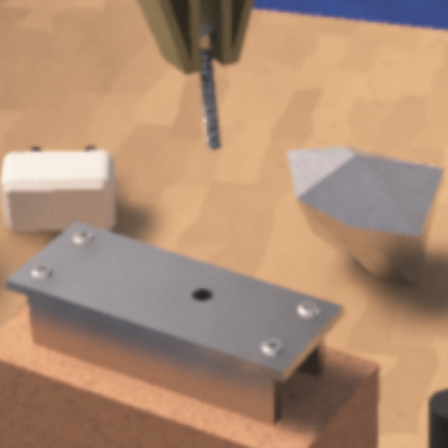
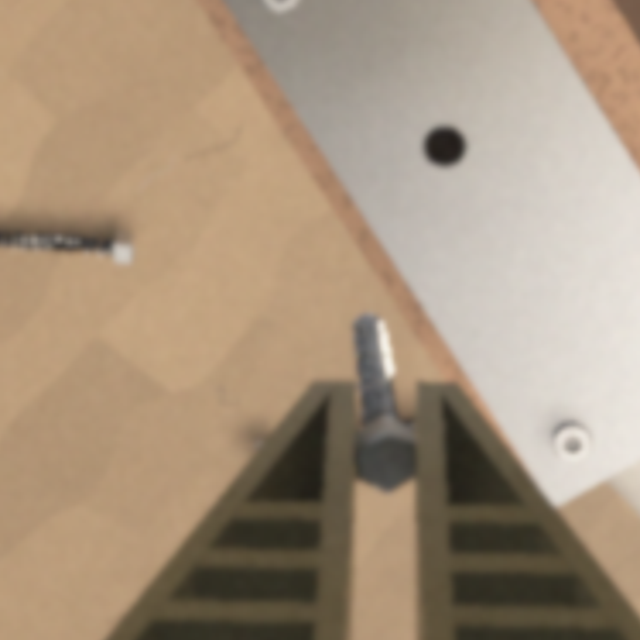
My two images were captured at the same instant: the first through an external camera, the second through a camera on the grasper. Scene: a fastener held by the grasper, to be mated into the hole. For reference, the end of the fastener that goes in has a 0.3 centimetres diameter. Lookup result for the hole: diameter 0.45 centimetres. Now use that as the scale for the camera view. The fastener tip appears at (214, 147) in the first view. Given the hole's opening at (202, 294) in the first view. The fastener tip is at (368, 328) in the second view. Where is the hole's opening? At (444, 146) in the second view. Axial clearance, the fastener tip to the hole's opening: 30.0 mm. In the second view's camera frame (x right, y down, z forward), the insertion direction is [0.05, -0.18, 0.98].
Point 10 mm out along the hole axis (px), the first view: (200, 255)
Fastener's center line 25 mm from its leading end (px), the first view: (202, 38)
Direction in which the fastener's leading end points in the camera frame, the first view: [0.00, 0.77, 0.64]
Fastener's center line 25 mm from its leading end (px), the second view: (385, 453)
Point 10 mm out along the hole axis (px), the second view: (447, 179)
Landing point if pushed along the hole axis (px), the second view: (371, 211)
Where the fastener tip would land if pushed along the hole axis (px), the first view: (219, 269)
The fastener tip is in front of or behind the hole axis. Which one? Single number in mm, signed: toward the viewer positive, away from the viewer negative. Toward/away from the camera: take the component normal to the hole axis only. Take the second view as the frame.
-6.7
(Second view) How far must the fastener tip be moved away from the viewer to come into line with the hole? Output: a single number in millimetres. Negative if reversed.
-6.7
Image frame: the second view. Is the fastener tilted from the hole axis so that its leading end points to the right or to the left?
Left
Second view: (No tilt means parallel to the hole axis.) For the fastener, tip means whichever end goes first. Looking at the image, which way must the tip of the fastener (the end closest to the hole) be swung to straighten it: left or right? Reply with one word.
right
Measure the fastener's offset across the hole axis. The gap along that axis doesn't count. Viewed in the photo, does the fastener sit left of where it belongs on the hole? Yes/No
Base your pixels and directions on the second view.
Yes
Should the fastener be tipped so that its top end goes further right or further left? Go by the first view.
right
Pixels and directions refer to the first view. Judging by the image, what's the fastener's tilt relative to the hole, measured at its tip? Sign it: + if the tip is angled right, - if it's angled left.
3.2°
